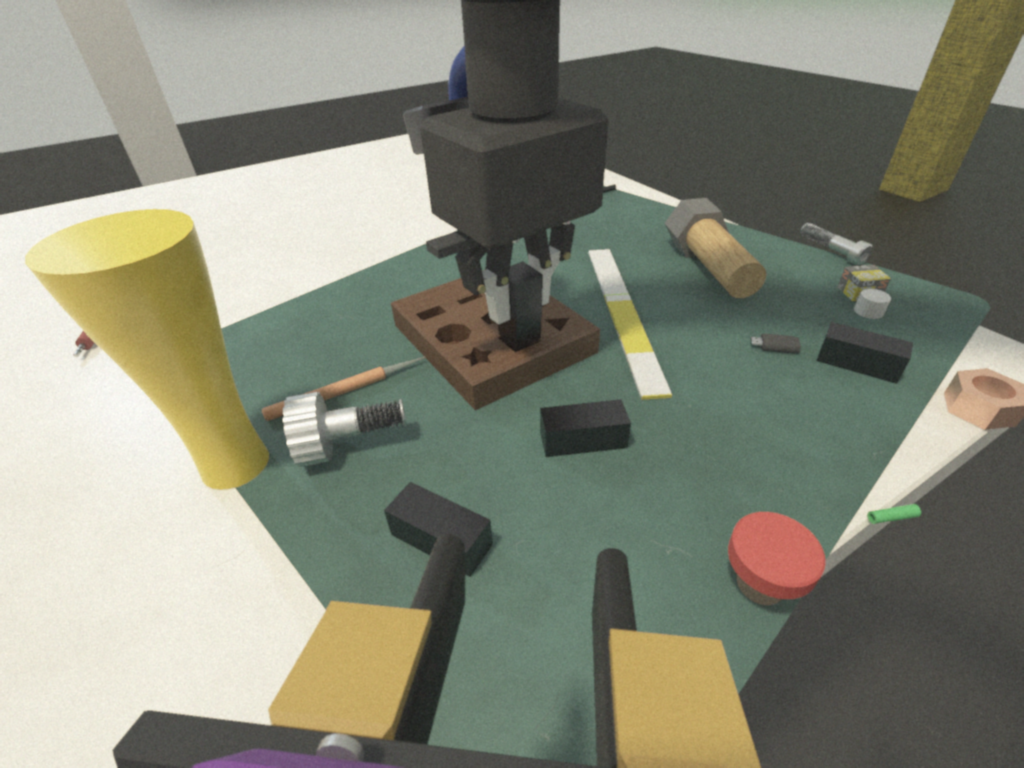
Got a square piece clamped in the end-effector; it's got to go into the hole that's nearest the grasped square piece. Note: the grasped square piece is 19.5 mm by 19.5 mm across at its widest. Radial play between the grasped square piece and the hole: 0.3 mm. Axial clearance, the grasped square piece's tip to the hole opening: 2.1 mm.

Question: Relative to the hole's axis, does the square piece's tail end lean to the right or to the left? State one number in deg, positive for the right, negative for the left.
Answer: 1

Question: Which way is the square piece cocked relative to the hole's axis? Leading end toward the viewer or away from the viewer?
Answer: Away

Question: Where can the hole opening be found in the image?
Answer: [519, 339]

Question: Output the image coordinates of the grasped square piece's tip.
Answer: [519, 336]

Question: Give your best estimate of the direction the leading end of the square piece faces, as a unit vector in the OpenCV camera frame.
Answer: [0.01, 0.74, 0.67]

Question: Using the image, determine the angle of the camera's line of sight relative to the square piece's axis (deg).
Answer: 53

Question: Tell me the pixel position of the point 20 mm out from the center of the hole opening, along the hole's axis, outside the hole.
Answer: [518, 312]

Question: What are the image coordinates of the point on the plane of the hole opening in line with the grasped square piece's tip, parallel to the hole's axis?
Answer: [519, 338]
